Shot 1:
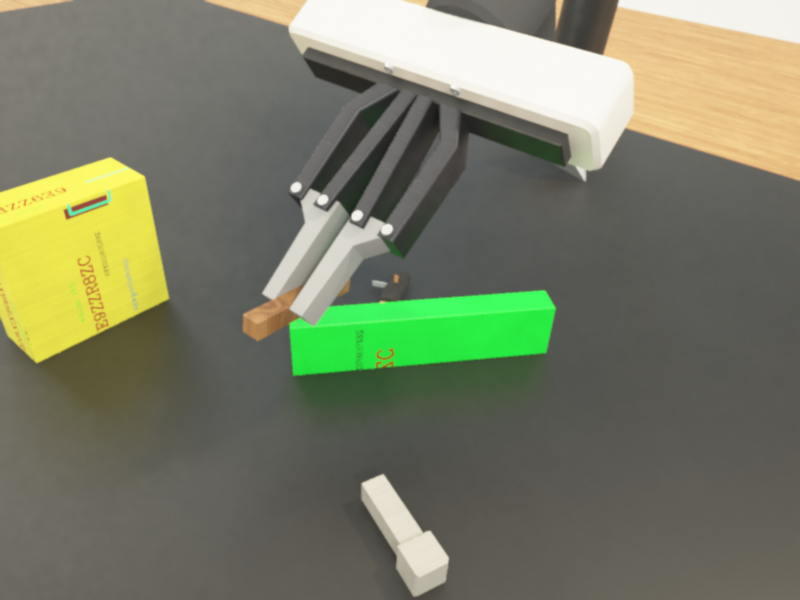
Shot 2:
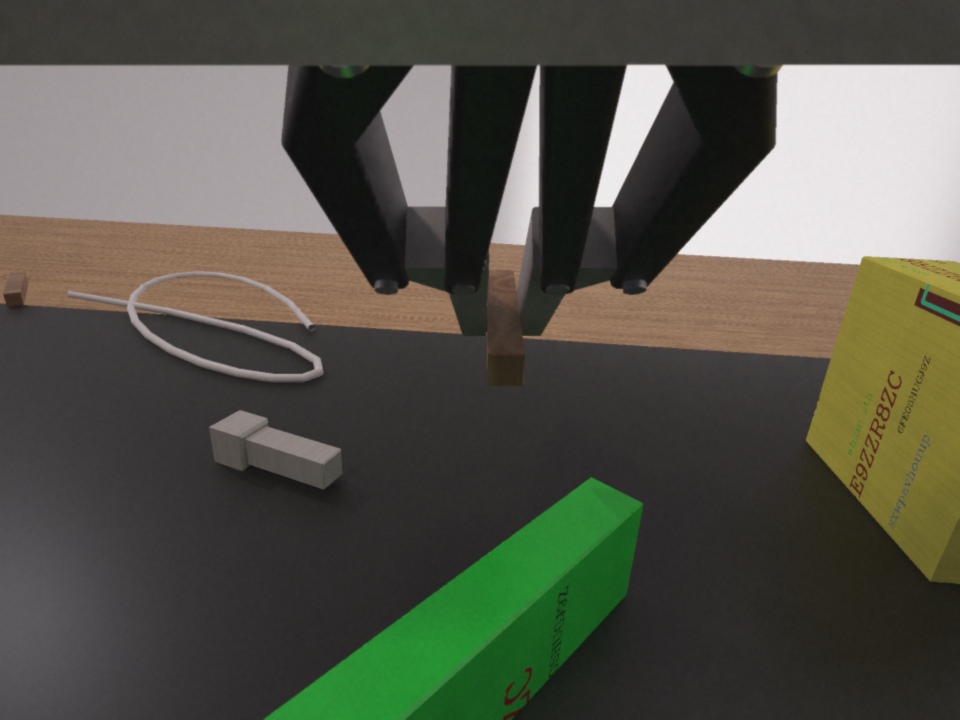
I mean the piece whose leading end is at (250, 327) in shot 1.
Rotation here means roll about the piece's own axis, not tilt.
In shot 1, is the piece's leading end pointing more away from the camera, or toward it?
toward
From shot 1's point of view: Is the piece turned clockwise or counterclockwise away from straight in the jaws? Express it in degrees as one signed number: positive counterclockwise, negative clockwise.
0
